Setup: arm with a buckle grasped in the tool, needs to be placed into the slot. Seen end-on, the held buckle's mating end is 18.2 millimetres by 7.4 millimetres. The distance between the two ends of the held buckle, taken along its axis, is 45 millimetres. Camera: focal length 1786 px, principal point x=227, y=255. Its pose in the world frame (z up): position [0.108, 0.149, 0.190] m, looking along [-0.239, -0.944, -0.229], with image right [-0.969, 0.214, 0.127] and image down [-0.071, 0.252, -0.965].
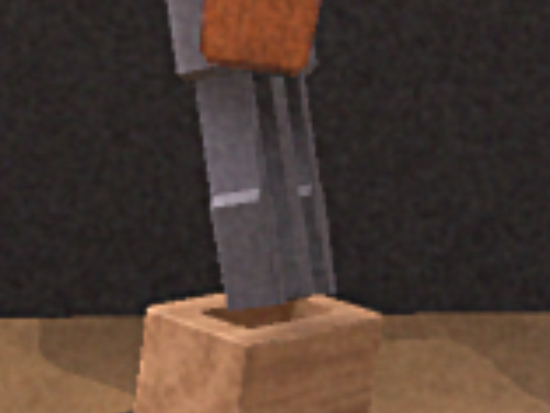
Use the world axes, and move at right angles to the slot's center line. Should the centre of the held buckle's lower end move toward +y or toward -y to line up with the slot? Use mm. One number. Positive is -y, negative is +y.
5.9
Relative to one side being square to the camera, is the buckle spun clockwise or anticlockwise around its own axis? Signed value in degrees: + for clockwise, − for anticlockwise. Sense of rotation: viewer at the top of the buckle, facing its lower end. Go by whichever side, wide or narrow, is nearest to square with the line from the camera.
27
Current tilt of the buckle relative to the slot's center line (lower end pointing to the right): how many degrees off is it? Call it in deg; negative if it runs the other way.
16
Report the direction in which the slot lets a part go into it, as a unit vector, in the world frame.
[0.00, 0.00, -1.00]
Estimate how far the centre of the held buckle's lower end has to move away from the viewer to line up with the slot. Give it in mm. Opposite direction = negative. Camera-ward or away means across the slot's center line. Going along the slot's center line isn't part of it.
5.7
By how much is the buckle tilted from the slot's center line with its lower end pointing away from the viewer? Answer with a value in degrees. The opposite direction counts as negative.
-13
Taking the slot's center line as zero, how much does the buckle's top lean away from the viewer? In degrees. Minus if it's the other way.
13
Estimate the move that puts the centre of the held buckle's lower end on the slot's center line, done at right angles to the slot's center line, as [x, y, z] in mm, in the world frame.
[0.1, -5.9, 0.0]
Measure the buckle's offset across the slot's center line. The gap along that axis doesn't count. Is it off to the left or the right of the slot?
right
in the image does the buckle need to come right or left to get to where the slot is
left
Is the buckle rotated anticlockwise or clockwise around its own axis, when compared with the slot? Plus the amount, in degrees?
anticlockwise, 11°
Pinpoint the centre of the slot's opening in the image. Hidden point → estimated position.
x=268, y=311
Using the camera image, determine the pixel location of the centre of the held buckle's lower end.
x=283, y=301
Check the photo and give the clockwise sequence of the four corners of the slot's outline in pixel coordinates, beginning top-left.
x=194, y=311, x=287, y=293, x=339, y=310, x=247, y=330
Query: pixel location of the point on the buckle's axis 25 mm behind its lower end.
x=254, y=107
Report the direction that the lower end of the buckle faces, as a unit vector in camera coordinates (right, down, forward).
[0.14, 0.99, 0.00]
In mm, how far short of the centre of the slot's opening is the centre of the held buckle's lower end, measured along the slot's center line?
3.0 mm
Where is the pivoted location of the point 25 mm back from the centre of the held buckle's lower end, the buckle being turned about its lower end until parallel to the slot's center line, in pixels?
x=310, y=108
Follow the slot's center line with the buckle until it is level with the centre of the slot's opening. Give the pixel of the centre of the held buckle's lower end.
x=280, y=324
